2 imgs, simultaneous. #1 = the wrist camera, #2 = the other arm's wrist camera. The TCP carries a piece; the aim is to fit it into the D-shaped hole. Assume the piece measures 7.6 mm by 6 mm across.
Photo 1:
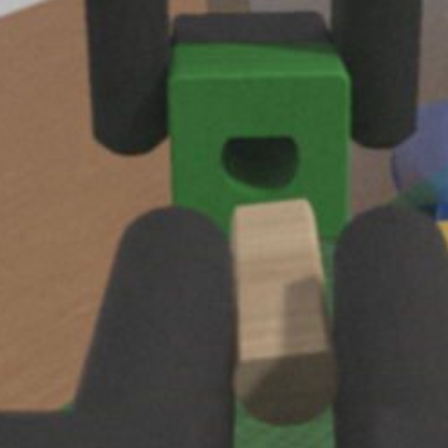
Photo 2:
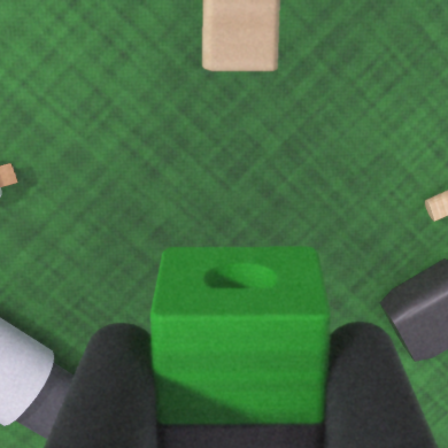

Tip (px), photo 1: (272, 224)
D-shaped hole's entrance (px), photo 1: (260, 160)
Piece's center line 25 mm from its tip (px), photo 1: (284, 359)
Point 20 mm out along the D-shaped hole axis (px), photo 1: (270, 228)
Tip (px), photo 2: (240, 66)
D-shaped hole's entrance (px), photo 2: (240, 278)
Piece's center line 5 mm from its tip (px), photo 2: (241, 16)
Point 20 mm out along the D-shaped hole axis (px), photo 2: (239, 108)
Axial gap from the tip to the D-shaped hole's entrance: 24.9 mm
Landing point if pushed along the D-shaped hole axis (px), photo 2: (240, 286)
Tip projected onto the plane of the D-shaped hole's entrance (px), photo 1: (259, 140)

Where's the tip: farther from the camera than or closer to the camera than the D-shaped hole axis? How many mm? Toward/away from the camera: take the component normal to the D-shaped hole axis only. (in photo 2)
Closer, 2.3 mm

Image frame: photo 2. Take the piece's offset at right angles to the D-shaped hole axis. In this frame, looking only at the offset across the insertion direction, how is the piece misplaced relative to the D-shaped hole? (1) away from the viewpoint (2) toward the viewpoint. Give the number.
2

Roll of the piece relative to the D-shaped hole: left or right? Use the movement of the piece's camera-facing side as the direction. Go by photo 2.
Right

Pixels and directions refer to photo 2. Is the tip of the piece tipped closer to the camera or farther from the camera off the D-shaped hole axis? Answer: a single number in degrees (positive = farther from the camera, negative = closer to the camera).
-2.1

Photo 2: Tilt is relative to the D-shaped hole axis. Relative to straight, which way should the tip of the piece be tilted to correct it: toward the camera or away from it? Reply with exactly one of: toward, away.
away

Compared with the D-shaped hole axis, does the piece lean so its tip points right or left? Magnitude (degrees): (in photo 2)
Left, 1.3°

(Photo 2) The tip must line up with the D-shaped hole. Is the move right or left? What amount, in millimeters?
0.0 mm

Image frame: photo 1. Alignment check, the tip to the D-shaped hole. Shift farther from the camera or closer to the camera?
Farther

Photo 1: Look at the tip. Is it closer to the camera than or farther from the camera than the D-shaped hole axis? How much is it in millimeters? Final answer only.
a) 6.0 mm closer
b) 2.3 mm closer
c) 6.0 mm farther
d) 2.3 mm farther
b
